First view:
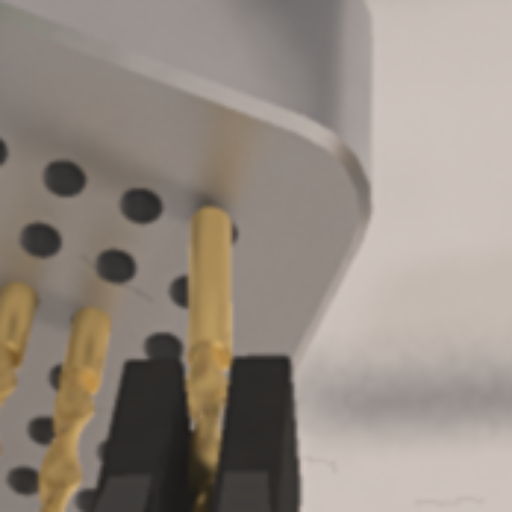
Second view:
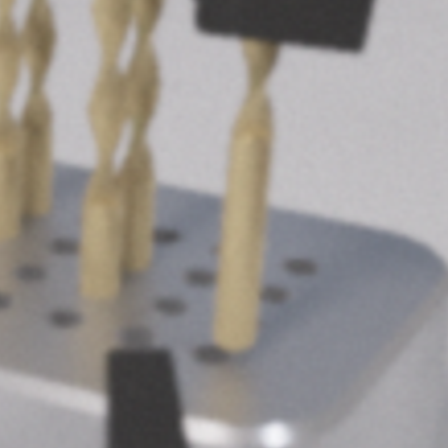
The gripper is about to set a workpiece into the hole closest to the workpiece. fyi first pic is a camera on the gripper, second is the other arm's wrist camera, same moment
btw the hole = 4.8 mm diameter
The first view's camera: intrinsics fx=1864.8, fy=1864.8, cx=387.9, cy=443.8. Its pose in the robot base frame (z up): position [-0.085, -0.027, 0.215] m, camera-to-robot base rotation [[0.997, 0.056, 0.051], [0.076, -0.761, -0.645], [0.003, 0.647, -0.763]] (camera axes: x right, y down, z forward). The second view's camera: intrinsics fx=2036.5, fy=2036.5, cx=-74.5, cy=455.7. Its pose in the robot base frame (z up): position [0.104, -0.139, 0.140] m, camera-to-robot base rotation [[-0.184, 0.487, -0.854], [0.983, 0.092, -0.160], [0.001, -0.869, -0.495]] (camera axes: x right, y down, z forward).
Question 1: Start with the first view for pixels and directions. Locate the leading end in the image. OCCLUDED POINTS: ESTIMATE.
(210, 222)
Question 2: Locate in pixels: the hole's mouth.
(216, 233)
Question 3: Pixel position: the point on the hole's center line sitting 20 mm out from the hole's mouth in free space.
(203, 341)
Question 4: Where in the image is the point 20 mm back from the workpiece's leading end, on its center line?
(209, 330)
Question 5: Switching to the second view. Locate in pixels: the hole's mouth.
(210, 354)
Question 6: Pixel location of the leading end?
(233, 342)
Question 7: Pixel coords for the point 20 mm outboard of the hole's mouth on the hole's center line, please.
(224, 181)
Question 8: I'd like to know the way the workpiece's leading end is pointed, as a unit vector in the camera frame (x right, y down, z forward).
[0.01, 0.83, 0.55]
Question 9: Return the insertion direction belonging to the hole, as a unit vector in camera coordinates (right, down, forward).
[0.00, 0.87, 0.50]
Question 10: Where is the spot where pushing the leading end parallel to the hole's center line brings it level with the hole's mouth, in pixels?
(232, 353)
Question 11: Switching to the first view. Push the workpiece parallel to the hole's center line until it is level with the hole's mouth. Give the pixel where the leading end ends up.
(211, 215)
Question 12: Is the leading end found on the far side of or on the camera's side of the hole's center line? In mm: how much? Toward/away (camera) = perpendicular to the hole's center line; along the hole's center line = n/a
2.2 mm to the camera's side
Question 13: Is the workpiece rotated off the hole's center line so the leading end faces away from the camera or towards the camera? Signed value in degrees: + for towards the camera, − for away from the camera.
-1
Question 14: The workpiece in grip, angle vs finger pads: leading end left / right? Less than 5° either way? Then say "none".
none
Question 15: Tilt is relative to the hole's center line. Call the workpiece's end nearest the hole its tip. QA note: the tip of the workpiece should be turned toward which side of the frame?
Right
